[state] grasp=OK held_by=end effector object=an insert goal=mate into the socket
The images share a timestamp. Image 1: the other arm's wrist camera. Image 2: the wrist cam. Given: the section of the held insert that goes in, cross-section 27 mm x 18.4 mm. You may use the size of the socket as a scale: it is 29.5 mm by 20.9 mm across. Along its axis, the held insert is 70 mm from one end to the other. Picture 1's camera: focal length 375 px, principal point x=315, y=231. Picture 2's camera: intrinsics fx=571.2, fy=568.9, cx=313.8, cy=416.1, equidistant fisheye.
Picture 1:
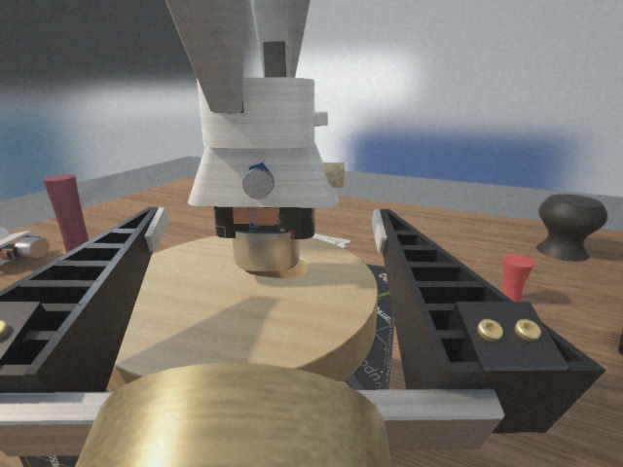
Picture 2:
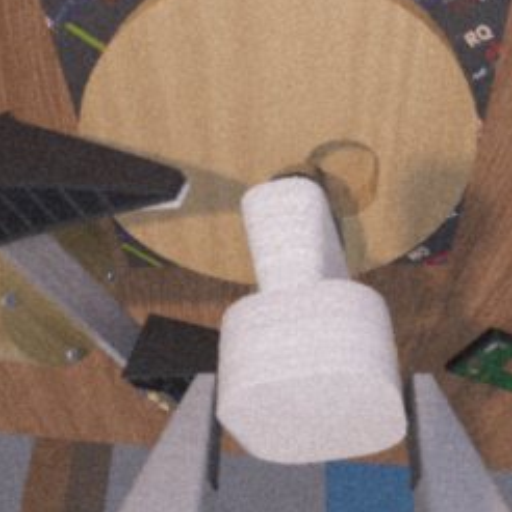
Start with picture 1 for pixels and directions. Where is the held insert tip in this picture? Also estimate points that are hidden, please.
x=267, y=261
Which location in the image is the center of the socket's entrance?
x=276, y=265
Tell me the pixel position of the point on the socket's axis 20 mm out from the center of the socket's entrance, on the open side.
x=273, y=223
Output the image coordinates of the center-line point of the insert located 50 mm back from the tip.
x=261, y=138
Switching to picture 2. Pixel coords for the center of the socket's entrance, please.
x=341, y=182
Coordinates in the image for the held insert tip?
x=304, y=198
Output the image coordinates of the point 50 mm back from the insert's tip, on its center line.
x=312, y=344
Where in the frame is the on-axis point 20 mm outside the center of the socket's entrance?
x=343, y=229
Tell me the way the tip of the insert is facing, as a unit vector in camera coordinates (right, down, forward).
[-0.04, -0.89, 0.46]
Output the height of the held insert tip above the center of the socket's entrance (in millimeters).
6.9 mm
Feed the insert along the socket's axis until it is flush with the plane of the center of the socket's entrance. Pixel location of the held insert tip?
x=304, y=183
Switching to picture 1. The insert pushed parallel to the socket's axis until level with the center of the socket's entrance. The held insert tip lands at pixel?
x=268, y=276
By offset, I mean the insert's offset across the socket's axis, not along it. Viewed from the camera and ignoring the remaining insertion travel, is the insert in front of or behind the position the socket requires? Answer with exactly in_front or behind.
in_front
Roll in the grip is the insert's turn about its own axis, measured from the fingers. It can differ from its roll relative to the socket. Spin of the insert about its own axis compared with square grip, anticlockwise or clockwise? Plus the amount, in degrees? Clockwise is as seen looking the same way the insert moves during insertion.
Anticlockwise, 14 degrees
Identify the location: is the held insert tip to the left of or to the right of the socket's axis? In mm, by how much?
Left, 3.8 mm
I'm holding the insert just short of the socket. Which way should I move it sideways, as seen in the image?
Right.
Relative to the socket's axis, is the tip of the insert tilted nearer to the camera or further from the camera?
Nearer
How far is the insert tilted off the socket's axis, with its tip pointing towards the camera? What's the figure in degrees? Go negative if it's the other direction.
+2
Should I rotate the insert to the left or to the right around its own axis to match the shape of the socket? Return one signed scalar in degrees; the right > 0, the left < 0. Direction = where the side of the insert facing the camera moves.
-14
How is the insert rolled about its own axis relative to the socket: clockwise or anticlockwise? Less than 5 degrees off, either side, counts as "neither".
Anticlockwise
